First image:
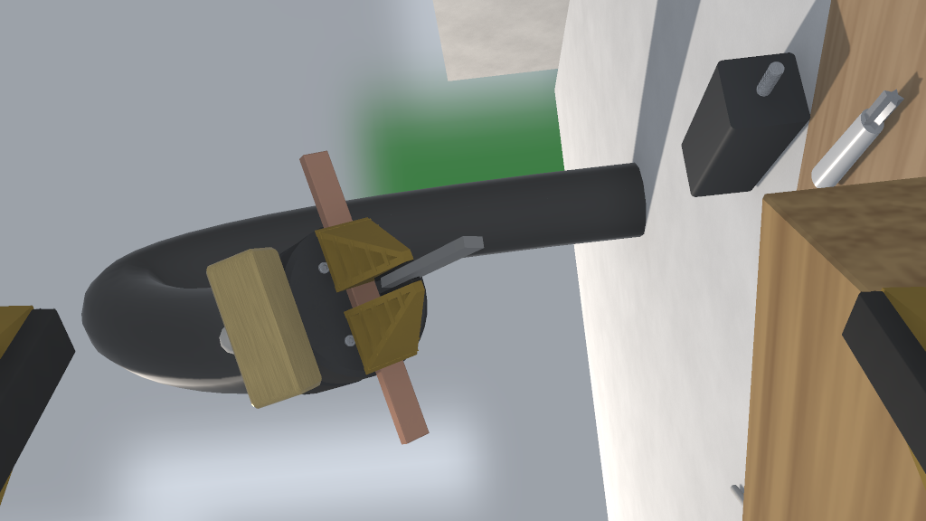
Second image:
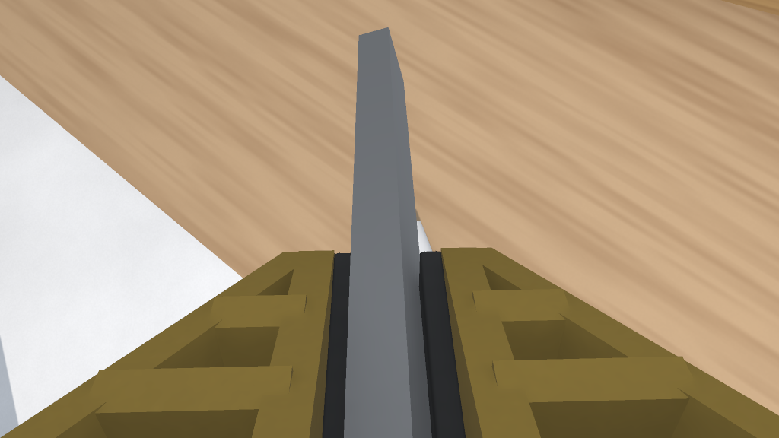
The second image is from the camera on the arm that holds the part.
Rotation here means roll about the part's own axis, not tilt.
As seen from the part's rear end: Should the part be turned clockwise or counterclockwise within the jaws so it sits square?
Clockwise
